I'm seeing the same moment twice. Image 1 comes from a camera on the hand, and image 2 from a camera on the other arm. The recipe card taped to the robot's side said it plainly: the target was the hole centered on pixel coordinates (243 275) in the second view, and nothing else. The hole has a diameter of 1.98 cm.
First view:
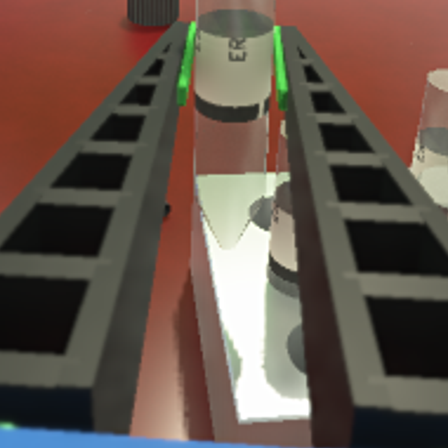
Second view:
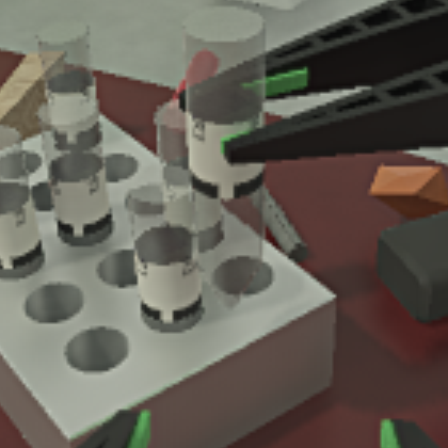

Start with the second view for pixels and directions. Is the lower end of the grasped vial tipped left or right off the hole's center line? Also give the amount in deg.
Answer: Left, 1.0°

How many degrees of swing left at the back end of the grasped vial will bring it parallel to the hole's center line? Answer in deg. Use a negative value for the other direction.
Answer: 1.0

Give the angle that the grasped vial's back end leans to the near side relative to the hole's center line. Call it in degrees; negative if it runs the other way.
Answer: 1.1

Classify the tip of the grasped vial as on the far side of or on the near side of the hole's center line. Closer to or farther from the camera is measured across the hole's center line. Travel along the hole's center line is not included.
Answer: Near side

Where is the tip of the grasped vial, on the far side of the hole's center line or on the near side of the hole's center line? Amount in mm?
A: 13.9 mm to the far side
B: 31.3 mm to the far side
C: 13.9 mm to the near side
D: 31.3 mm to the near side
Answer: D

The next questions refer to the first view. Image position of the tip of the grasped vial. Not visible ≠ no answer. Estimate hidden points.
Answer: [227, 244]

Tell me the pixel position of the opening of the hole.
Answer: [325, 350]

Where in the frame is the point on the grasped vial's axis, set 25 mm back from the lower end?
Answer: [229, 166]

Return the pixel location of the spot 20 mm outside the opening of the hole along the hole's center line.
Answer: [334, 288]

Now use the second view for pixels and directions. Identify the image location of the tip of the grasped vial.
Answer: [229, 302]

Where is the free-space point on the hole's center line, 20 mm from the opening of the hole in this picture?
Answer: [241, 226]

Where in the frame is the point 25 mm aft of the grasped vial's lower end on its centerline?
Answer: [228, 234]

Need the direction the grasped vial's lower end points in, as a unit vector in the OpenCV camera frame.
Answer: [0.03, 0.67, 0.75]

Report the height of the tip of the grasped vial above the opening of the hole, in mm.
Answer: 16.6 mm

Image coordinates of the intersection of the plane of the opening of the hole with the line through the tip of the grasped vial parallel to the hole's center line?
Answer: [231, 344]

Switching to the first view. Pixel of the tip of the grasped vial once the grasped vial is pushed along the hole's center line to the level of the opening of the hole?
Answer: [223, 292]
